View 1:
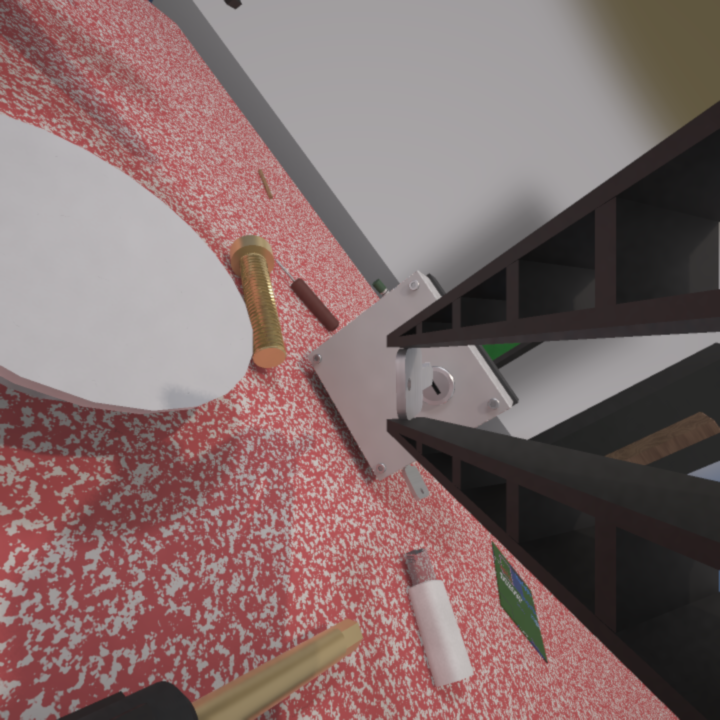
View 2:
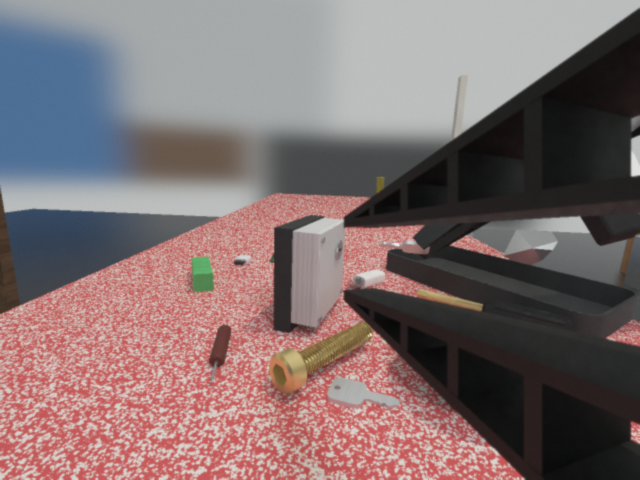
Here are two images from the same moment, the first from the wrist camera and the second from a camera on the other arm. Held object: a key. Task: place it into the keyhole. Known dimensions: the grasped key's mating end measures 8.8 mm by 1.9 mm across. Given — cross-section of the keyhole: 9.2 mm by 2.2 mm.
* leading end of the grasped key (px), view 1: (430, 372)
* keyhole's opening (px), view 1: (434, 386)
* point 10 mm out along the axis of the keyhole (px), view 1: (429, 388)
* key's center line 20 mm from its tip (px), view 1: (418, 378)
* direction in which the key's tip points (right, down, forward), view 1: [0.38, -0.07, 0.92]
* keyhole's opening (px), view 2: (339, 249)
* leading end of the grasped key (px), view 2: (378, 243)
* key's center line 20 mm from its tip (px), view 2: (401, 246)
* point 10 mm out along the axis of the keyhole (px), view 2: (350, 251)
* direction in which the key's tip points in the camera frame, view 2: [-0.96, -0.10, 0.26]
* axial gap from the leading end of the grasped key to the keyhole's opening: 0.0353 m
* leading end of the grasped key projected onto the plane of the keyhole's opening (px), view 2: (339, 239)
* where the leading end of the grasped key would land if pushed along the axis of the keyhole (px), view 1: (447, 368)
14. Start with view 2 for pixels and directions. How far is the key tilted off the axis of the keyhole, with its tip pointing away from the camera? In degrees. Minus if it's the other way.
-2
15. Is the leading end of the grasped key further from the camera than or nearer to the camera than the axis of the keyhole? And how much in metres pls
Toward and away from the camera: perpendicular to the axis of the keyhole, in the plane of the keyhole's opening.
nearer, 0.0060 m
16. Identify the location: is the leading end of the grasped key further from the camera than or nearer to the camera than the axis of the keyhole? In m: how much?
nearer, 0.0060 m
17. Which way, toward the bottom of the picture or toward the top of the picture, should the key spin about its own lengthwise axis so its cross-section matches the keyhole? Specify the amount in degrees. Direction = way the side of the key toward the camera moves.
down, 33°
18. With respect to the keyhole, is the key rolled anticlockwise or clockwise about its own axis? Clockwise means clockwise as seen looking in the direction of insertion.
clockwise
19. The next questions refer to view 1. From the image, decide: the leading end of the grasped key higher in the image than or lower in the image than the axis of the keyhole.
higher
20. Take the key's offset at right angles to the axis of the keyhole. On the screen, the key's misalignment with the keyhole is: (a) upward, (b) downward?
(a) upward
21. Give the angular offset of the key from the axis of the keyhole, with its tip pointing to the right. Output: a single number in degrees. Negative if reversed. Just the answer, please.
-1
